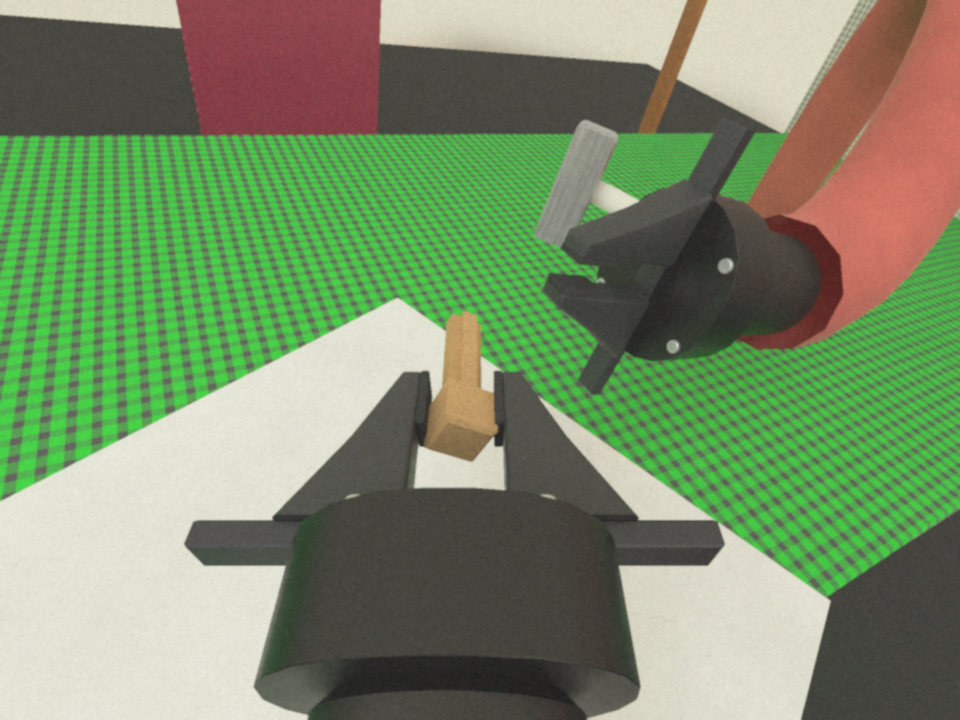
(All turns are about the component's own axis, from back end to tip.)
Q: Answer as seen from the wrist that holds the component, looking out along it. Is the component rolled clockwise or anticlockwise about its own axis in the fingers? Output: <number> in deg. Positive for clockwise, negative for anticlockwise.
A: 27
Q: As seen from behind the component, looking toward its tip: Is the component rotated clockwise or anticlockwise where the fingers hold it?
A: clockwise
